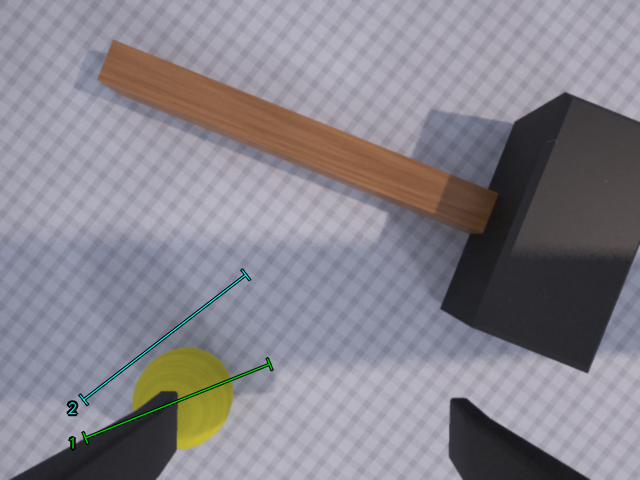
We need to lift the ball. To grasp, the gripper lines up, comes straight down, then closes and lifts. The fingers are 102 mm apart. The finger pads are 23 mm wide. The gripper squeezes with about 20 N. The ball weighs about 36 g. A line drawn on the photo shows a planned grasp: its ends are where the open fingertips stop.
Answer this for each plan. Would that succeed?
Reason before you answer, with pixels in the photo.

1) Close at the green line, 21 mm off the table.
Open fingertips: (85, 438) and (269, 364)
Way in: clear.
The fingers overlap it by 28 mm from their tips.
Width at the pads: 48 mm
Once gripped, the pads press on it head-on.
Weight: about 36 g
Center of mass: (184, 396), 2 mm horizontally from the middle of where it's gripped
The pads can hold that.
Answer: Yes.
